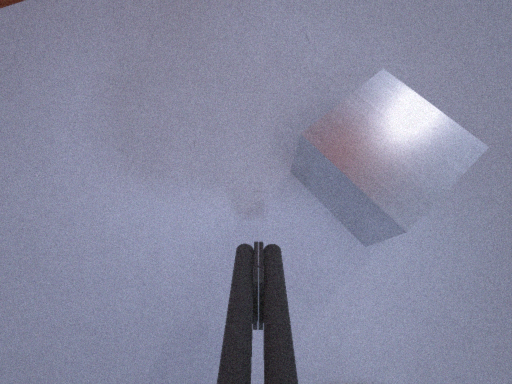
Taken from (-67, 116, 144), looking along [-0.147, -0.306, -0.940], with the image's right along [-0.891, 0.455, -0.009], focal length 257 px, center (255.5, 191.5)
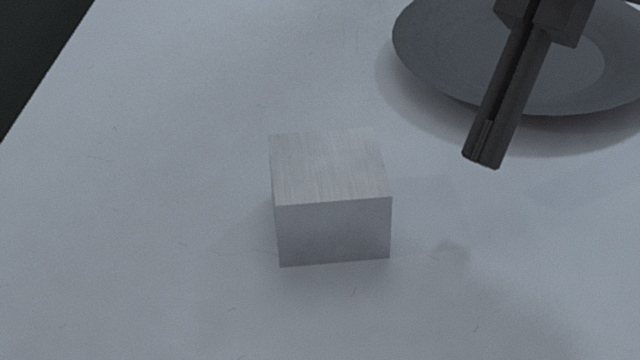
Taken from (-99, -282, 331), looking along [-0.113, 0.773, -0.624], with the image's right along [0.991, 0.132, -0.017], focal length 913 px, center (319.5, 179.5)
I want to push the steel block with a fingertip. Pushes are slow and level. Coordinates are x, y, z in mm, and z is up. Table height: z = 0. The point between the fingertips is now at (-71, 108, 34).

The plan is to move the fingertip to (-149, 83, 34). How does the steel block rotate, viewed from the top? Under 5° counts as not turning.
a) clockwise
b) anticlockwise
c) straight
a
